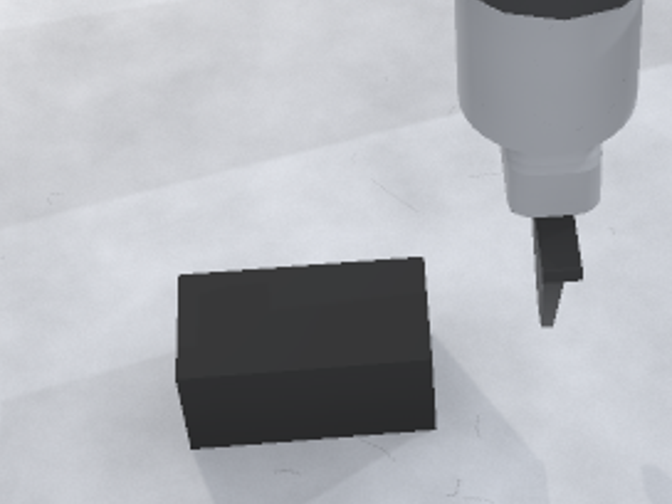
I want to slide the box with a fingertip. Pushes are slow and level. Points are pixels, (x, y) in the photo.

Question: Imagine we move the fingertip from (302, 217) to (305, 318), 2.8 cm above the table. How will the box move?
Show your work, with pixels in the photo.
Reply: In the photo, it goes mostly down.
The center of mass is at (308, 352). Projected to the push's height, it's at (305, 336).
The push's line passes through the center of mass.
Pushing down, through the center of mass, slides it with almost no turn.
Answer: It slides along with almost no turn.
